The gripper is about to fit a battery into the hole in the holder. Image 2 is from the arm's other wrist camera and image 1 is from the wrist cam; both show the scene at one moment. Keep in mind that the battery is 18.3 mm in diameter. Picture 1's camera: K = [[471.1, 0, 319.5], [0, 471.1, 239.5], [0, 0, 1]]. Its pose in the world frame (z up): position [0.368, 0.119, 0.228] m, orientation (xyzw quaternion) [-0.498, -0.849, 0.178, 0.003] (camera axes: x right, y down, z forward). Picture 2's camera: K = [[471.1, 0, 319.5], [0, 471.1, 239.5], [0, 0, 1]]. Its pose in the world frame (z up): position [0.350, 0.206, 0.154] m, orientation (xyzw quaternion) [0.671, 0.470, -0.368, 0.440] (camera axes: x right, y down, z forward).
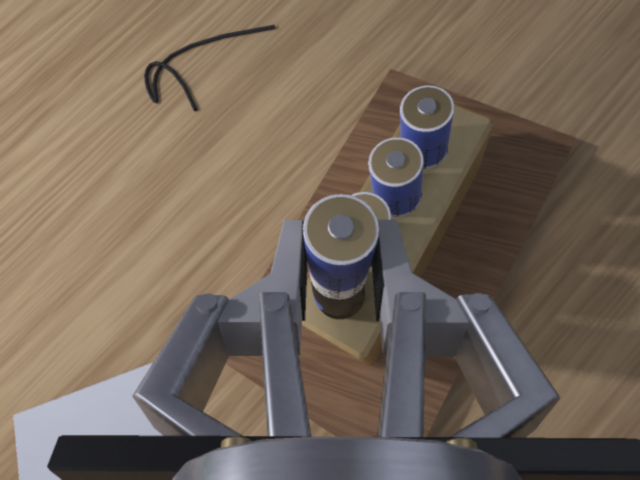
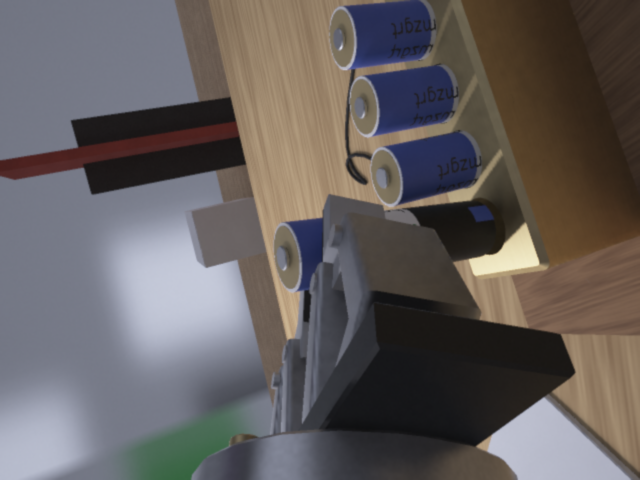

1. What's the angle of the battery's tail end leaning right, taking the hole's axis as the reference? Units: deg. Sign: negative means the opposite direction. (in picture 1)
9
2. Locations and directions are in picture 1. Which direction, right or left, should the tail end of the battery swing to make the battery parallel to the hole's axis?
left
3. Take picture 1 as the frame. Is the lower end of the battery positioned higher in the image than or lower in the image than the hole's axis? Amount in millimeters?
higher, 0.5 mm
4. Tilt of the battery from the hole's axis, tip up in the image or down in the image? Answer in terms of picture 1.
down
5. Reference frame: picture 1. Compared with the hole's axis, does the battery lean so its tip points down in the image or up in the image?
down
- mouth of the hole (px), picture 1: (340, 294)
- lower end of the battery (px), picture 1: (337, 291)
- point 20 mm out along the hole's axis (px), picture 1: (332, 282)
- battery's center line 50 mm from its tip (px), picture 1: (339, 248)
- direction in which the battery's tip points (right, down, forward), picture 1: [0.02, 0.34, 0.94]
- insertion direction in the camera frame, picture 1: [0.17, 0.30, 0.94]
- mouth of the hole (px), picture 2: (483, 226)
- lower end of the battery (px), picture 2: (474, 228)
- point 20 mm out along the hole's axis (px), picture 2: (431, 242)
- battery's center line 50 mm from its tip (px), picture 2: (336, 249)
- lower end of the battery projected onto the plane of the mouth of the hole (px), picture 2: (481, 226)
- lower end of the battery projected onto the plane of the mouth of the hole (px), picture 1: (338, 293)
